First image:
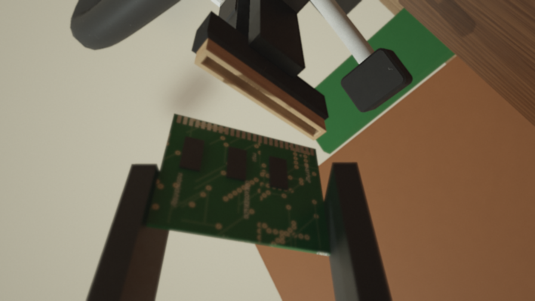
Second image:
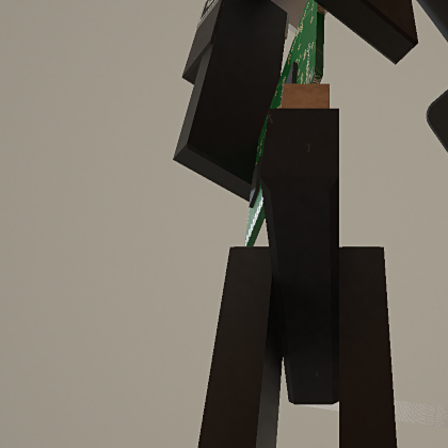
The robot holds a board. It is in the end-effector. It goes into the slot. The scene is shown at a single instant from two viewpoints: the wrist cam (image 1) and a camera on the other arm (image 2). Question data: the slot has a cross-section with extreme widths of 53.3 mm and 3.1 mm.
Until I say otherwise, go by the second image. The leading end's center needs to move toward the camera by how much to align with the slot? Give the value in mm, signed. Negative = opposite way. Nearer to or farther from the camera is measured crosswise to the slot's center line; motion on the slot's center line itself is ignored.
3.0
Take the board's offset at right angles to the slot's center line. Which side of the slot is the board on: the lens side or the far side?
the far side
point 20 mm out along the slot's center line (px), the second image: (315, 145)
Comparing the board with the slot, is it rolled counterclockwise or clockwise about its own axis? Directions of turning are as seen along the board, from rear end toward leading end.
counterclockwise
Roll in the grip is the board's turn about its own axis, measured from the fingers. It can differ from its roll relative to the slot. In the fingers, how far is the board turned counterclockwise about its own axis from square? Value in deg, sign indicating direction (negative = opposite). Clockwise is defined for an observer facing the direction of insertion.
-20
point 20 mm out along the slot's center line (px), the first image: (267, 139)
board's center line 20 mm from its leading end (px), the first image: (246, 178)
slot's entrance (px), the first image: (266, 100)
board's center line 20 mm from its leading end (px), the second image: (283, 116)
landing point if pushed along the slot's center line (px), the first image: (249, 109)
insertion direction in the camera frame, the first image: [-0.01, -0.73, 0.68]
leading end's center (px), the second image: (277, 176)
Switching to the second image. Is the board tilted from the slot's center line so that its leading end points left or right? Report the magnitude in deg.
0°
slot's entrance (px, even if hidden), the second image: (312, 213)
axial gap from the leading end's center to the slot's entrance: 12.6 mm
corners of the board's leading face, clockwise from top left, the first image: (176, 113), (314, 147), (312, 150), (175, 116)
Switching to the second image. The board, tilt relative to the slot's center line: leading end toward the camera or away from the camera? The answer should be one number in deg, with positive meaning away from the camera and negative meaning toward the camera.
0
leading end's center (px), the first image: (248, 133)
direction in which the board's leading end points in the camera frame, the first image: [-0.02, -0.74, 0.68]
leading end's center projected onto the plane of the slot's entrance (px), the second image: (273, 221)
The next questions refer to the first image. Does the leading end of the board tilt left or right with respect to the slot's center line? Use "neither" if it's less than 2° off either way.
neither
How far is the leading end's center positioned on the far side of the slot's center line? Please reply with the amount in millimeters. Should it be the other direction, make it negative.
4.4
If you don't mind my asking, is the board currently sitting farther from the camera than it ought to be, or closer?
farther
